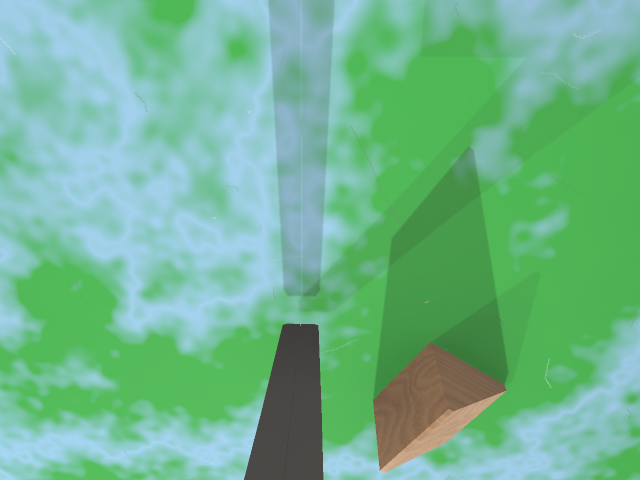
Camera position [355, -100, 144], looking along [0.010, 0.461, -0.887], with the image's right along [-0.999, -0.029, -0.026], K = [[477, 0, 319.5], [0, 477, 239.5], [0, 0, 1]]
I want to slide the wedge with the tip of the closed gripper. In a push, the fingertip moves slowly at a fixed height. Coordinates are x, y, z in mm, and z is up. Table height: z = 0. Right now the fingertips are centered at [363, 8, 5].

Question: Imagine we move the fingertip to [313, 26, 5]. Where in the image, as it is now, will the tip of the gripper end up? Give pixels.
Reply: [432, 369]

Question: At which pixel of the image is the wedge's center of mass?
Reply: [432, 409]

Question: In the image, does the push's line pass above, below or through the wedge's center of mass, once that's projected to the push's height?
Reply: Above it

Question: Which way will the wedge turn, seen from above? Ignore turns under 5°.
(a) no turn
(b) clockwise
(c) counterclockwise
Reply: b

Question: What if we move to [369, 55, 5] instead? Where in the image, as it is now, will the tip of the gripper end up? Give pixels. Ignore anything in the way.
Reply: [284, 418]

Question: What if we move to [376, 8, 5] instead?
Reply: [263, 325]

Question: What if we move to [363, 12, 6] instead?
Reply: [300, 337]
